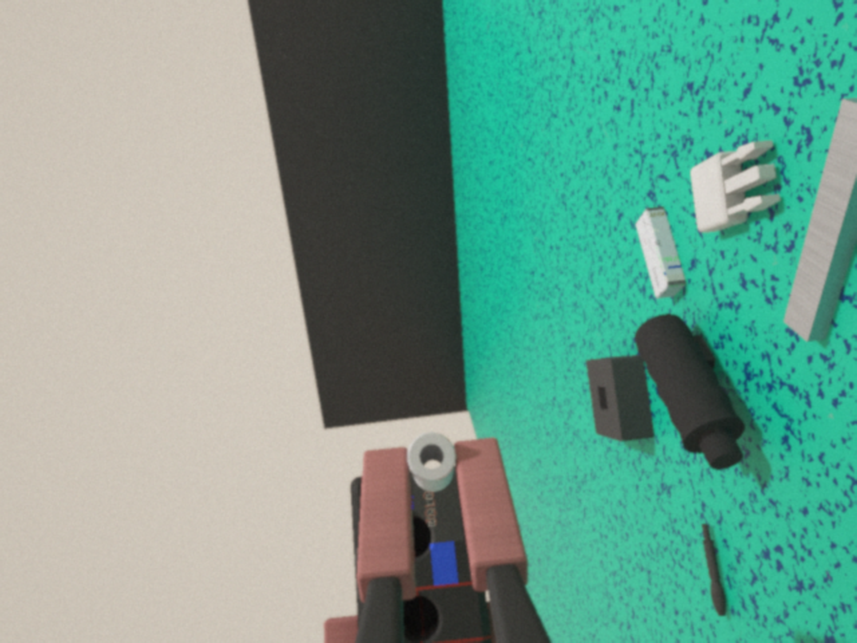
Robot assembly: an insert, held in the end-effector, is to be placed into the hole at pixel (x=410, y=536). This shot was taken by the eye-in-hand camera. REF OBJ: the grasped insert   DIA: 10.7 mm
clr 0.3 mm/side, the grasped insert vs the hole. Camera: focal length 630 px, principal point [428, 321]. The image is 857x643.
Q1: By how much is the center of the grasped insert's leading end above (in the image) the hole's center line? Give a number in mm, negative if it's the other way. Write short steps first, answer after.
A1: Tip at [433, 470], hole at [410, 536]
Gap along the axis ≈ 10.2 mm
Pushed straight in, it lands at [433, 474]
Its miss has a component of 62.0 px toward the top of the picture
Scale that way ≈ 3.75 px/mm
Offset = 62.0 / 3.75 = 16.5 mm
Final answer: 16.5
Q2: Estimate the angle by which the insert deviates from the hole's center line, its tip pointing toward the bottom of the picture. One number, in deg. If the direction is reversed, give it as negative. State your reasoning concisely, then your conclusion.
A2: Tip at [433, 470]
30 mm back along its center line: [431, 456]
If it were straight, that would be at [431, 456]
The difference has a component of 0.0 px toward the bottom of the picture
At about 4.59 px/mm, that's 0.0 / 4.59 = 0.0 mm
Its tail end leans asin(0.0 / 30) = 0° that way
Final answer: 0
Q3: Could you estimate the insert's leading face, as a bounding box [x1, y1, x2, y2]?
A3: [413, 450, 453, 491]
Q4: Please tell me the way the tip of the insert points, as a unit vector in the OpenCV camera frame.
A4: [0.02, 0.33, 0.94]
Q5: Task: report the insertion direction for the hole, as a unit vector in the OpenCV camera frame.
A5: [0.02, 0.33, 0.94]
